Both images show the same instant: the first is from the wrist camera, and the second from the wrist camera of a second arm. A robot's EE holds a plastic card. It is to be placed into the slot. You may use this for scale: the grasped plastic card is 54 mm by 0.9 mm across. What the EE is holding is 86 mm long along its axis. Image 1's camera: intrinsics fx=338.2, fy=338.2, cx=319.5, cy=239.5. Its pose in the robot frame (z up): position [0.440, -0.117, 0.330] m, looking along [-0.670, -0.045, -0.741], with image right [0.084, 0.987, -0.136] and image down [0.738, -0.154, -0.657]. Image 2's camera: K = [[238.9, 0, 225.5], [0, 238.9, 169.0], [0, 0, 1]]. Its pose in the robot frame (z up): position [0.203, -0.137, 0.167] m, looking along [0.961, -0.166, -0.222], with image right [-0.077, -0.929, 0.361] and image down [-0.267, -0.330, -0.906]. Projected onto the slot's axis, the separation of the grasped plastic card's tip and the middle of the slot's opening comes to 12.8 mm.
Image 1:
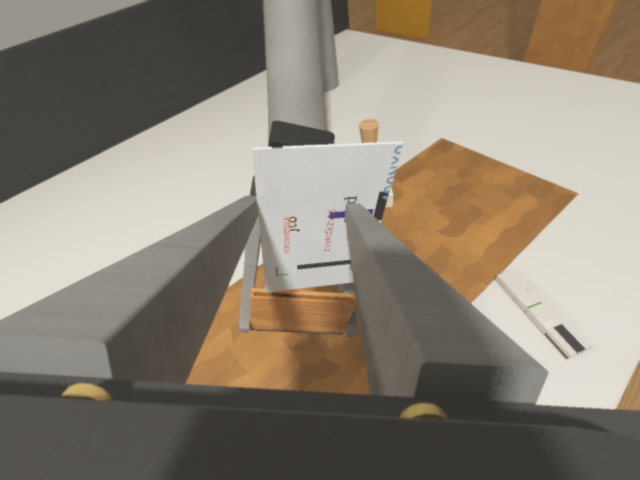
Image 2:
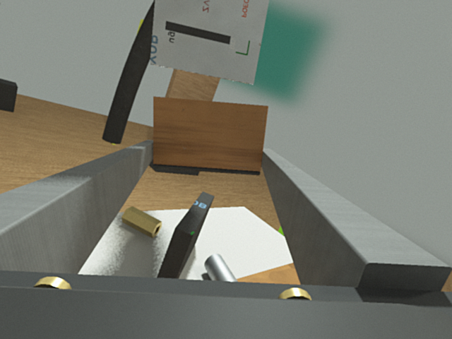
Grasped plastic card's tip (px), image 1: [316, 285]
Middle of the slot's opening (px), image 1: [304, 296]
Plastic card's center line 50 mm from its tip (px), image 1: [323, 219]
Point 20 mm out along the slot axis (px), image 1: [308, 274]
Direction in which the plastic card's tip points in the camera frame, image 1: [-0.07, 0.67, 0.74]
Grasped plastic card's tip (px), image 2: [204, 74]
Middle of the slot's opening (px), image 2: [211, 101]
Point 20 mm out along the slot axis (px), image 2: [214, 60]
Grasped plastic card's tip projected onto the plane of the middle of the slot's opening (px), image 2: [202, 100]
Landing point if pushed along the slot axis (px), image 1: [312, 298]

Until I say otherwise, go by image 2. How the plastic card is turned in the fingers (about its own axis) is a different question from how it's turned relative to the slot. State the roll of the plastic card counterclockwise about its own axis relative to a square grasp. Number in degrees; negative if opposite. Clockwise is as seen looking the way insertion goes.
12.4

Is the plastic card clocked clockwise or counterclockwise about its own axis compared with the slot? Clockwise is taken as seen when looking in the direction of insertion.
Counterclockwise

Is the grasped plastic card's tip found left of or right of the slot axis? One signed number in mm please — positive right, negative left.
-4.7

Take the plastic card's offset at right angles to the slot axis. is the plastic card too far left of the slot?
yes

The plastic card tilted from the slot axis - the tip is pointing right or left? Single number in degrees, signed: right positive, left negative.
-5.0

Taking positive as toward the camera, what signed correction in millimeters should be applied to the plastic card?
+1.9 mm

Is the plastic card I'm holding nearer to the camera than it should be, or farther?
It's farther than it should be.

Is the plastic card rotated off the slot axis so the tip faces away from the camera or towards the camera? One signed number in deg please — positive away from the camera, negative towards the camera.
0.1
